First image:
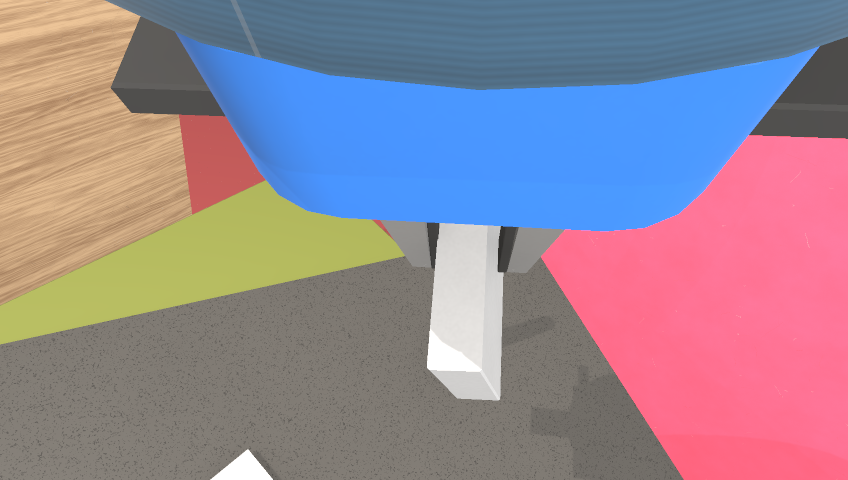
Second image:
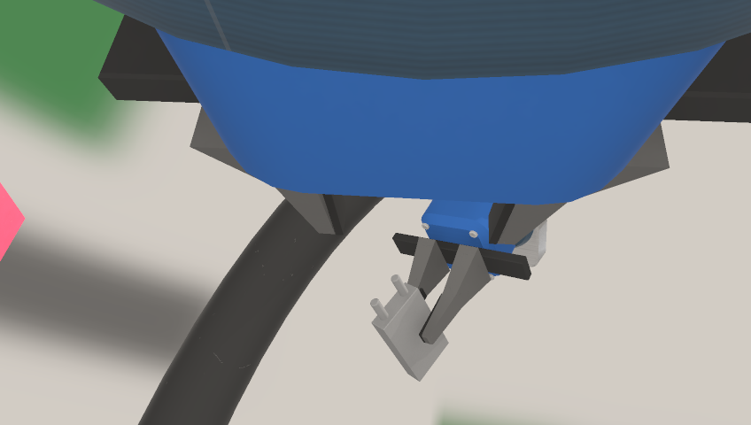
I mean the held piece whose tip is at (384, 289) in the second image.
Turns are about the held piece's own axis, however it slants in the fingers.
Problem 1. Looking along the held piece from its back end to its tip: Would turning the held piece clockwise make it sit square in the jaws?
Yes
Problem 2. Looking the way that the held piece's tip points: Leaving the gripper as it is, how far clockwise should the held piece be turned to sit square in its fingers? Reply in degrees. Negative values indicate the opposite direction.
10
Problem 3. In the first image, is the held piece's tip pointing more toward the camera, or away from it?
Away
